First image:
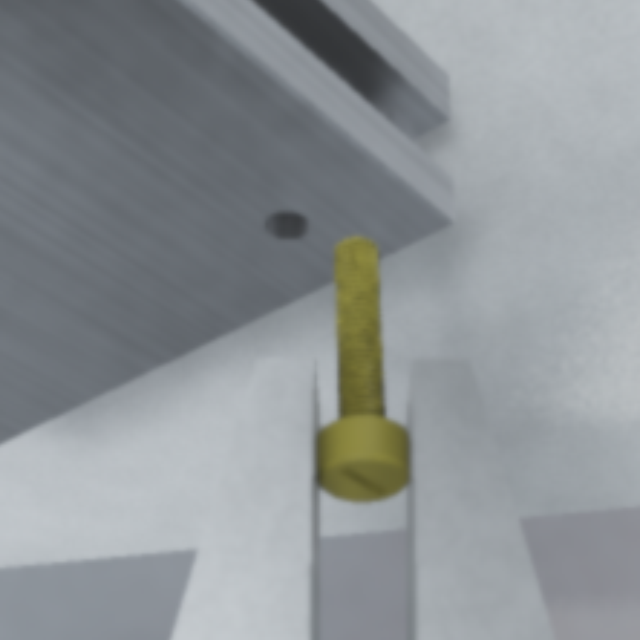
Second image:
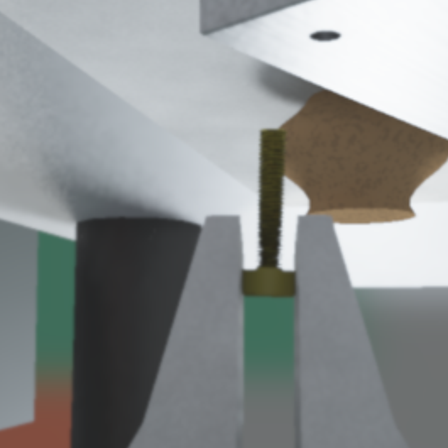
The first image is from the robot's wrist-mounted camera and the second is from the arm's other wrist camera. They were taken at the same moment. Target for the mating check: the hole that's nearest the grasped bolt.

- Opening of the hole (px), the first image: [287, 225]
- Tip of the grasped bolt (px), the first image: [356, 250]
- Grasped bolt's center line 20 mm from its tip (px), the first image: [362, 444]
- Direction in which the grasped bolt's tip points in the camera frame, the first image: [-0.03, -0.86, 0.52]
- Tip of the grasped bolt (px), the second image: [272, 130]
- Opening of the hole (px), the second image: [325, 36]
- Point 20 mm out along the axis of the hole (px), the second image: [326, 188]
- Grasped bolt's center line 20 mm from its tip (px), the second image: [268, 272]
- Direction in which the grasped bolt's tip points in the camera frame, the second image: [0.03, -1.00, 0.03]
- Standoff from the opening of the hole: 10 mm
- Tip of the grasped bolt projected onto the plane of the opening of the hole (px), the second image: [272, 60]
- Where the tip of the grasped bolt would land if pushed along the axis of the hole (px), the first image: [356, 161]
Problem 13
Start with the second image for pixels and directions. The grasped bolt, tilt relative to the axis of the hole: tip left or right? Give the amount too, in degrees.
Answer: Right, 2°
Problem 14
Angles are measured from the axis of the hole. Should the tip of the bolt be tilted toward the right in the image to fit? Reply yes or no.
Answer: no
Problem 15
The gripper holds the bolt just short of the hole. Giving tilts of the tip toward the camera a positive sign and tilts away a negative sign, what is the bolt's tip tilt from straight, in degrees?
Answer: +2°
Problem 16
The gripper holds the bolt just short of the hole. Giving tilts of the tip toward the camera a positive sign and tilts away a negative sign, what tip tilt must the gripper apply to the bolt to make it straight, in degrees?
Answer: -2°
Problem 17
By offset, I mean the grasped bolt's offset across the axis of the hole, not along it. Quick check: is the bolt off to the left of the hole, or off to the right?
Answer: It's off to the left.
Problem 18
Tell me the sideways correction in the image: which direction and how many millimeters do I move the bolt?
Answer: Right, 7 mm
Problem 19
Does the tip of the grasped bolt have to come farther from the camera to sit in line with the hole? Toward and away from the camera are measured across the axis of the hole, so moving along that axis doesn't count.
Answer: No
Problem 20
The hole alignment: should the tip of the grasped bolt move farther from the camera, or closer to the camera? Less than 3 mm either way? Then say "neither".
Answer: Closer
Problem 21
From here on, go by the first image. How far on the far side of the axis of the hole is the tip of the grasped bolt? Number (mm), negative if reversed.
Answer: -10
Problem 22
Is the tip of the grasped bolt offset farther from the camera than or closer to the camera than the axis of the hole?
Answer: Closer
